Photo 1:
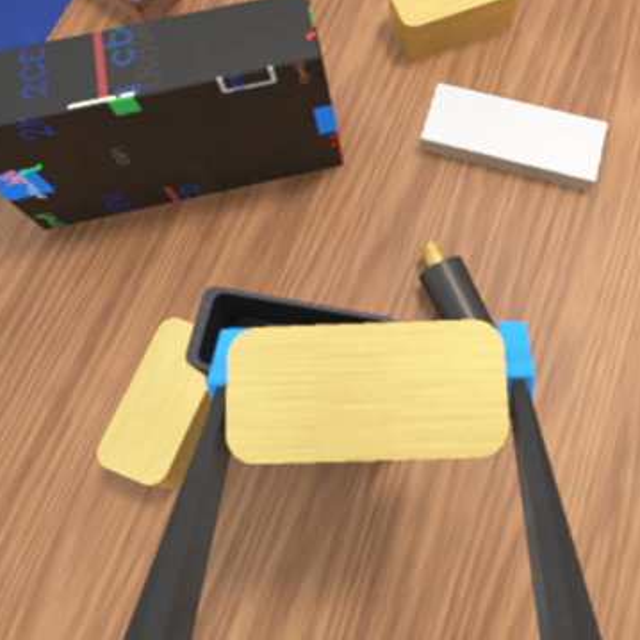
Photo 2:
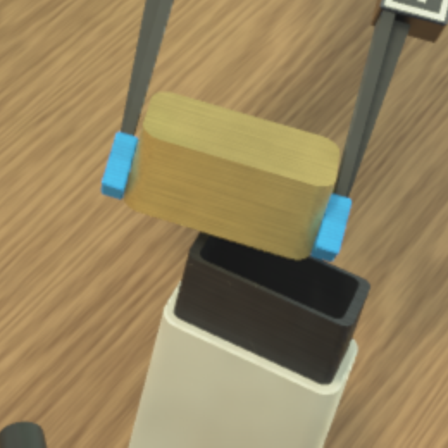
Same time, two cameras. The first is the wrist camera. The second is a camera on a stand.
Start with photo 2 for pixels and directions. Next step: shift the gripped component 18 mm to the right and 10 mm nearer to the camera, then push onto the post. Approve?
Not yet. Tilt the gripped component's upper end 10° nearer to the camera, pivoting on its bottom. Roll it 12° clockwise, as seen from its upper end. Then make that move, and guide it straight on.
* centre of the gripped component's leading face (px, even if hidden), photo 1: [376, 389]
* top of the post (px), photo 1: [292, 341]
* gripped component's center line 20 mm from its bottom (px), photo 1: [366, 390]
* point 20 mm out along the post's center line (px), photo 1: [275, 317]
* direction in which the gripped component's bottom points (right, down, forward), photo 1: [0.05, 0.21, 0.98]
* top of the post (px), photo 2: [279, 268]
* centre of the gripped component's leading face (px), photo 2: [219, 210]
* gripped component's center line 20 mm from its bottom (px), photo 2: [239, 146]
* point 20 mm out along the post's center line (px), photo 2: [296, 213]
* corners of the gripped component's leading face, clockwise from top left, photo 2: [134, 159], [316, 213], [308, 264], [119, 207]
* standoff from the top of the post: 3 mm
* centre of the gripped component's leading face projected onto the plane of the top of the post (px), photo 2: [216, 219]
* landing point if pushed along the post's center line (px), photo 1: [377, 391]
